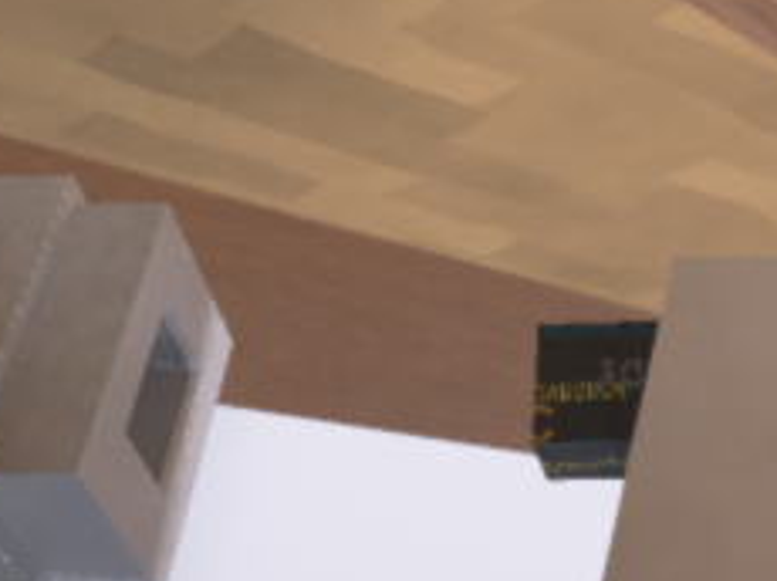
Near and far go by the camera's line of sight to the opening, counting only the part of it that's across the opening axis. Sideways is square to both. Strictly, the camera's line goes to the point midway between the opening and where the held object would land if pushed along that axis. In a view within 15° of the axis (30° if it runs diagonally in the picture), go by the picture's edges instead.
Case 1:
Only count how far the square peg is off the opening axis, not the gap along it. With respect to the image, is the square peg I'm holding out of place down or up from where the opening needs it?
down

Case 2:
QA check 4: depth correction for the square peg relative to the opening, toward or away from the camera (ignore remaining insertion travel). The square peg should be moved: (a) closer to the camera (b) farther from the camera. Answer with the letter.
a

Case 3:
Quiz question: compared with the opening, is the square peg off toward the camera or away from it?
Away from it
